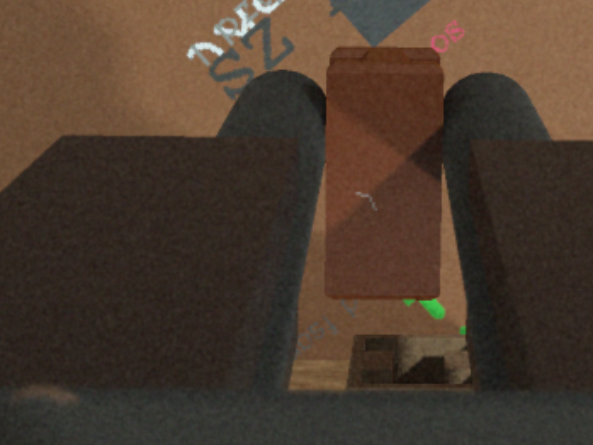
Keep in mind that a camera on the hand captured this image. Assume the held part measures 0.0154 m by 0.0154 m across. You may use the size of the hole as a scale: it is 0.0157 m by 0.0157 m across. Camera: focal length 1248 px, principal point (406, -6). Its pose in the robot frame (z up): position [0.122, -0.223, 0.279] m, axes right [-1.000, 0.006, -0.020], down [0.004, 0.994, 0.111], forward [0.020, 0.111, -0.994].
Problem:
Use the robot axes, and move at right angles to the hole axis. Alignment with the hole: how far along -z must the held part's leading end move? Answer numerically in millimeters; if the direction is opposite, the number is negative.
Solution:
-1.6
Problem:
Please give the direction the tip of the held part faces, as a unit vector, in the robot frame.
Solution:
[0.02, 1.00, -0.01]
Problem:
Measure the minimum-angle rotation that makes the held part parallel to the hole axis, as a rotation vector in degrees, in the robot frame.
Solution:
[1, 0, 1]
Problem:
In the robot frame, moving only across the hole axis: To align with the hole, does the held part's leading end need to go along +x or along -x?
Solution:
-x
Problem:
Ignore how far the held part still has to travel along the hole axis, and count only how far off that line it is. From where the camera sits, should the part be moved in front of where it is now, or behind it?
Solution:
in front
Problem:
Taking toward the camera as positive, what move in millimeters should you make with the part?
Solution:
1.8 mm
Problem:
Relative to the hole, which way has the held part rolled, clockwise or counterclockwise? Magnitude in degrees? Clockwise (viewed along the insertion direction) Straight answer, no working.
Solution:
2° counterclockwise
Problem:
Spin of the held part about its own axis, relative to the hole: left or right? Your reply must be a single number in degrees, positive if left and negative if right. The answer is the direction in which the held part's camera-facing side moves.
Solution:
-2
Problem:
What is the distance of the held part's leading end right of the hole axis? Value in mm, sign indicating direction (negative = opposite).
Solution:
-5.0
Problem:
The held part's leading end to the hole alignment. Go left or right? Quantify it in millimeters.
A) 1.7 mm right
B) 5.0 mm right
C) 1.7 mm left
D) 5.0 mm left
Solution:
B
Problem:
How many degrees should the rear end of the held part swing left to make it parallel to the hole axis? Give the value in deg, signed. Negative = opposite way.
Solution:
1
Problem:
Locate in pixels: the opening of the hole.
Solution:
(418, 359)
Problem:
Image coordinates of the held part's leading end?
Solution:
(382, 282)
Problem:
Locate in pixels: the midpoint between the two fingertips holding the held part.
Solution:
(384, 120)
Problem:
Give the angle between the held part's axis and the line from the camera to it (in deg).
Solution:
70
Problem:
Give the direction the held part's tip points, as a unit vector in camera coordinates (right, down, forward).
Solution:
[-0.01, 0.99, 0.13]
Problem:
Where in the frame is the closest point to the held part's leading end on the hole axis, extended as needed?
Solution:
(418, 286)
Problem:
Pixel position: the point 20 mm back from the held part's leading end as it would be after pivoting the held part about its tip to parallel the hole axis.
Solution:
(381, 142)
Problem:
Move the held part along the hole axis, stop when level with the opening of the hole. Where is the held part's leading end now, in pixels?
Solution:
(383, 355)
